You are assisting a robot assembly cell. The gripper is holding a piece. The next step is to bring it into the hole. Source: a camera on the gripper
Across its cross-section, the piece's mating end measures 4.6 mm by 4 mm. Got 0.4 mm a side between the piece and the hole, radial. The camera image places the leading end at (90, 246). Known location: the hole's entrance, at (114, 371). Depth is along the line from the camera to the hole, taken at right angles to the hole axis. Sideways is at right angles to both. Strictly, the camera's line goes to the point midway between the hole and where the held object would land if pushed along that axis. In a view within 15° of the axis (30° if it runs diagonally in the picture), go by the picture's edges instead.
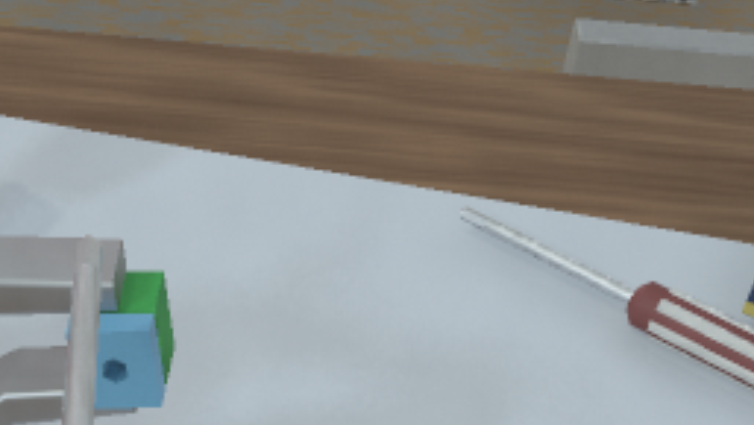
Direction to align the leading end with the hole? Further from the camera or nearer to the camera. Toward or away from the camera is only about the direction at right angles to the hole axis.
Further
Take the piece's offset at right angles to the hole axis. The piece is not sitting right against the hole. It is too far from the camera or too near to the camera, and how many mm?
Too near to the camera, by 24.6 mm.
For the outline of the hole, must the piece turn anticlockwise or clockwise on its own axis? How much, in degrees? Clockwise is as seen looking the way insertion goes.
Hard to tell from this view: somewhere between 3.0° clockwise and 31.0° anticlockwise. A closer look or another angle would help.
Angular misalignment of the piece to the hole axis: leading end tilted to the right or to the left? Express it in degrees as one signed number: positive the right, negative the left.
-6.9
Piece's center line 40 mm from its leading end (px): (80, 379)
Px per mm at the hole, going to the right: 5.4
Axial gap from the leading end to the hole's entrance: 3.3 mm
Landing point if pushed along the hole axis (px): (93, 237)
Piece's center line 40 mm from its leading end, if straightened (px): (47, 375)
